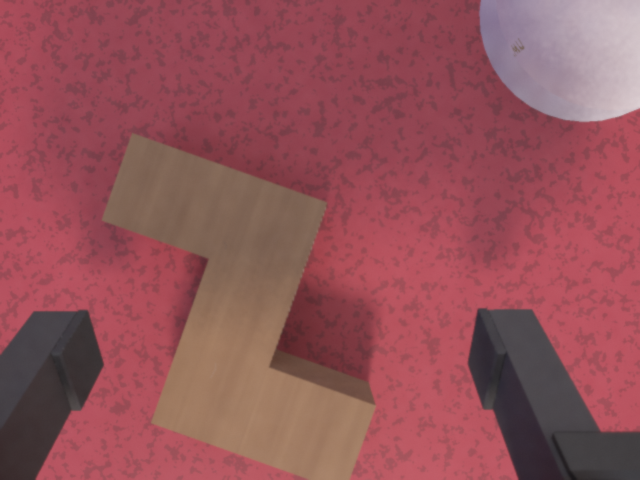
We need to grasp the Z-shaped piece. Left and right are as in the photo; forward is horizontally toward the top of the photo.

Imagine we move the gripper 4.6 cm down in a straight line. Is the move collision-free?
No.
